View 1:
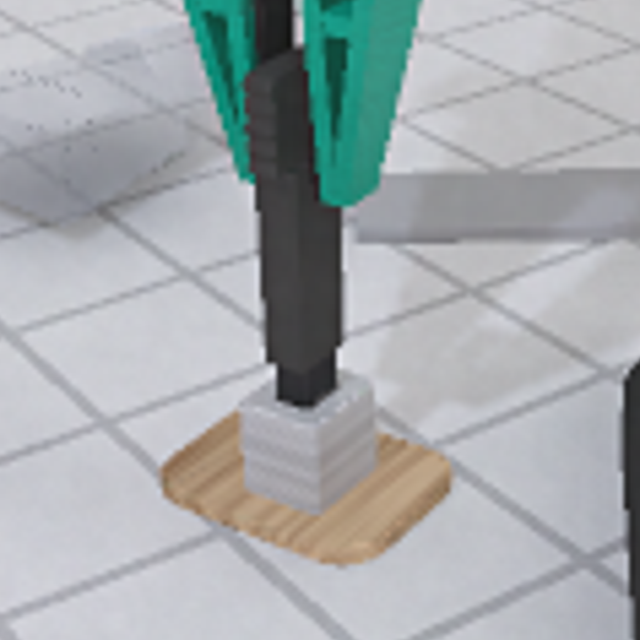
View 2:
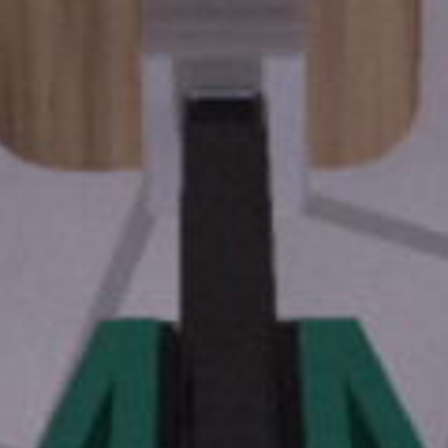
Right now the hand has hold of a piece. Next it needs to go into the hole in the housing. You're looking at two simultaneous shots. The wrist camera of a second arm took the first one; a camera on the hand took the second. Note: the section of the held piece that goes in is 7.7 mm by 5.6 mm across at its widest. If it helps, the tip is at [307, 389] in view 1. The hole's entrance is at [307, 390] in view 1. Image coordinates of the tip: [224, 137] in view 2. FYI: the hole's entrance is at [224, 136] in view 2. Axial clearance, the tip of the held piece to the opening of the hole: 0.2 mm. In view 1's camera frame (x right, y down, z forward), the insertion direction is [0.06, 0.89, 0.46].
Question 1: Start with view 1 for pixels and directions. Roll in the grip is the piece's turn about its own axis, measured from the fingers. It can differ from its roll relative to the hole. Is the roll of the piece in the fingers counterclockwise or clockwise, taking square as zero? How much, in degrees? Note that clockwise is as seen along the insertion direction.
0.0°

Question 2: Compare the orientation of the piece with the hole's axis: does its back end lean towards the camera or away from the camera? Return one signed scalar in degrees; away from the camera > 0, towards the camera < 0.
0.0

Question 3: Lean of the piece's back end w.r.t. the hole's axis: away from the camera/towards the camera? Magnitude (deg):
0.0°
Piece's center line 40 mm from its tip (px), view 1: [294, 116]
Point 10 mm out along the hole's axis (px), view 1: [304, 326]
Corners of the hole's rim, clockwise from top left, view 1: [272, 397], [307, 371], [342, 383], [307, 409]
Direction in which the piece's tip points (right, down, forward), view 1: [0.06, 0.89, 0.46]
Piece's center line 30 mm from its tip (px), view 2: [229, 390]
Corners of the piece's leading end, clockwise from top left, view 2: [188, 95], [259, 94], [260, 178], [190, 179]
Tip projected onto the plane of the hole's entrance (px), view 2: [224, 136]
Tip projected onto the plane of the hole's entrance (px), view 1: [307, 390]
